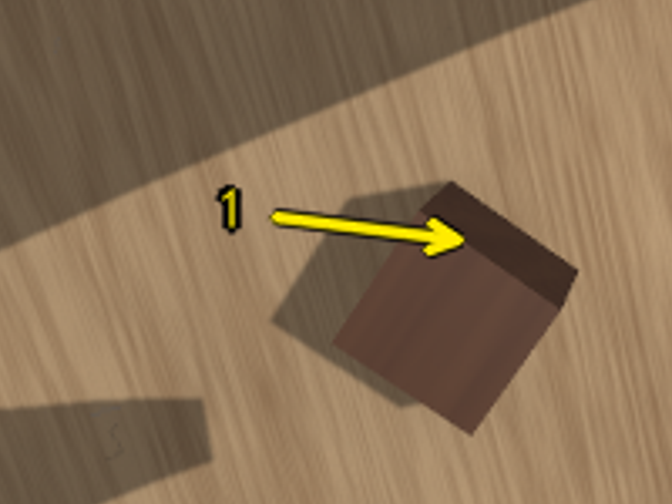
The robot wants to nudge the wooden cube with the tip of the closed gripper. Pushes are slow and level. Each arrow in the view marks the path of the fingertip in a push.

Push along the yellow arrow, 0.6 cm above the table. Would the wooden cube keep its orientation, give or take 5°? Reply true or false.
false
